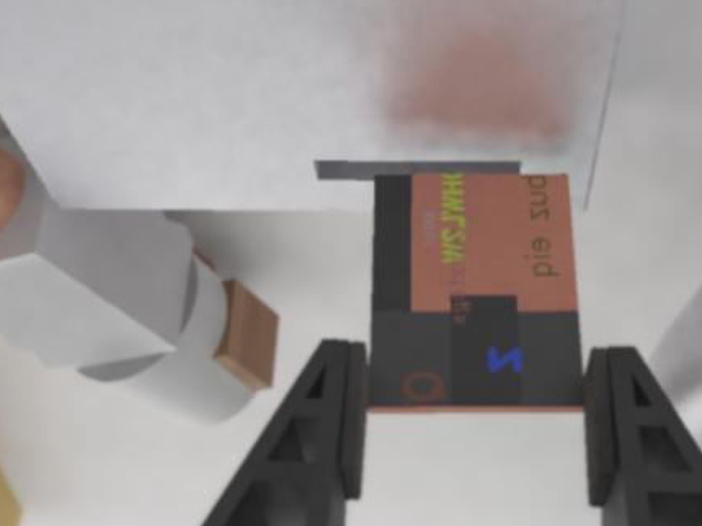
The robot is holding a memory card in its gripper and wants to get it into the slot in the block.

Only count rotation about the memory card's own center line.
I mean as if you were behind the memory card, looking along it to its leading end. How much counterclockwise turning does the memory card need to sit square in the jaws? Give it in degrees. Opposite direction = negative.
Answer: 0.0
